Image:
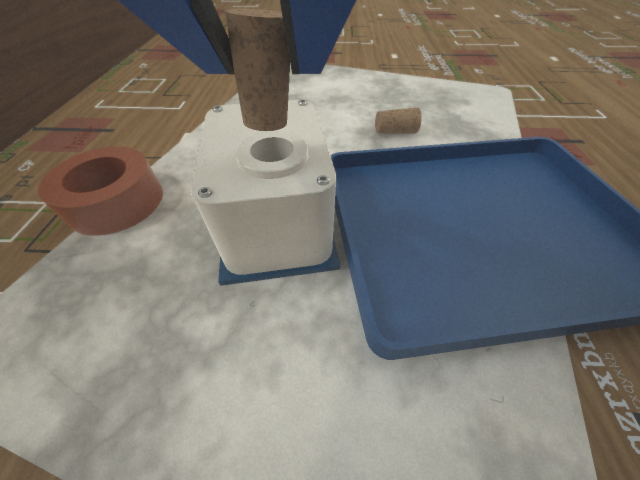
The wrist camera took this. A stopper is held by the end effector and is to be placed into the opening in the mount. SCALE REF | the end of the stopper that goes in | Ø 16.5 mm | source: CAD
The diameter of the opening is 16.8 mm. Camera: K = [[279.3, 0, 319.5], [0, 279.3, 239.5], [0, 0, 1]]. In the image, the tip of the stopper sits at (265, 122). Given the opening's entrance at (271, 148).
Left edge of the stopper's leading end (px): (243, 122)
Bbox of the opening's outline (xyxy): [250, 137, 293, 162]
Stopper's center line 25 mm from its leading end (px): (259, 31)
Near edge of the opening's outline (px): (273, 161)
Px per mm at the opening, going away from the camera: 1.5
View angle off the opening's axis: 58°
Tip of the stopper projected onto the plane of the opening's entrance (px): (270, 155)
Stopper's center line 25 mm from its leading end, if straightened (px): (251, 33)

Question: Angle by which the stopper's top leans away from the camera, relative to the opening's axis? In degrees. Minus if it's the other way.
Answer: 6

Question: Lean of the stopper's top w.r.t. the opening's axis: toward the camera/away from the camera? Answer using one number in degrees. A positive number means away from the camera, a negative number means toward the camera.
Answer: 6

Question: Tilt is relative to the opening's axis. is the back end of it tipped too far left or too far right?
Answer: right

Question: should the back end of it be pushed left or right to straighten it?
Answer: left

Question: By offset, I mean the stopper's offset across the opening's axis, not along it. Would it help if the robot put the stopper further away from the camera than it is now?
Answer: Yes

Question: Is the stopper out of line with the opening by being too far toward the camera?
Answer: Yes
